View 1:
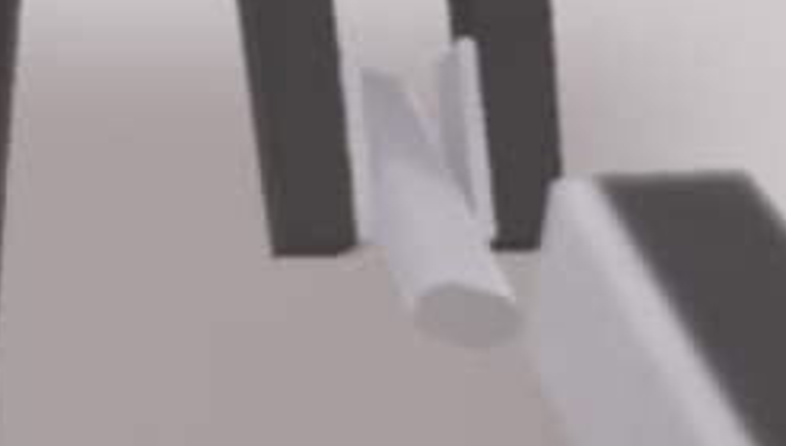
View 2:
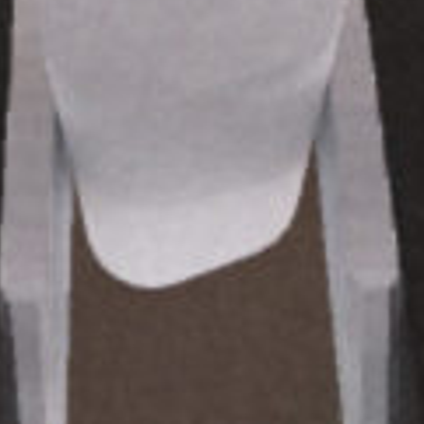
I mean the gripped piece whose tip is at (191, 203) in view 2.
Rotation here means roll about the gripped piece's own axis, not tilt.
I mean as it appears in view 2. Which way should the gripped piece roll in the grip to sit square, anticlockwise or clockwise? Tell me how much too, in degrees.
Clockwise, 18.7°
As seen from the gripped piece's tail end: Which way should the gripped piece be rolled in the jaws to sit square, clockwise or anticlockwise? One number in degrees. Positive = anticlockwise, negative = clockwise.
-18.7
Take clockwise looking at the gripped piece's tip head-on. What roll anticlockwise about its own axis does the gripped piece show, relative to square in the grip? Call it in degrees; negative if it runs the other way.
-18.7
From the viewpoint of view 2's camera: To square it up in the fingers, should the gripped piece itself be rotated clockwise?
Yes
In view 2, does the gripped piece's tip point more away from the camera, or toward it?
Away
